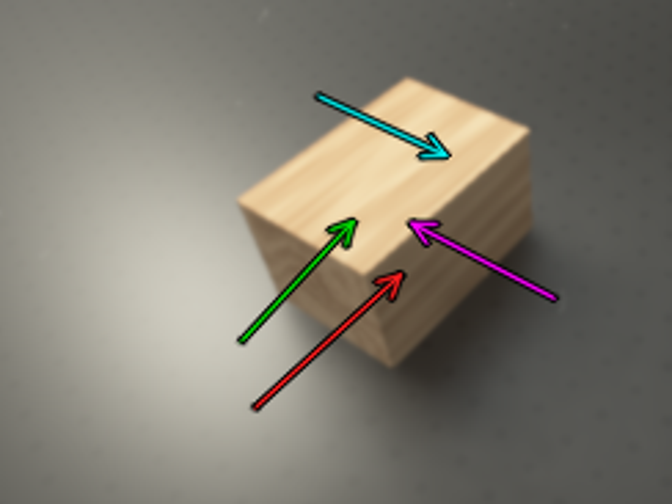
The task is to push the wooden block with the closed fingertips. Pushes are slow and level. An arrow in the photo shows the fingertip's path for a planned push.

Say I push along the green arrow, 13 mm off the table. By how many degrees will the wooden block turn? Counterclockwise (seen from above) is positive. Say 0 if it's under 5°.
-28
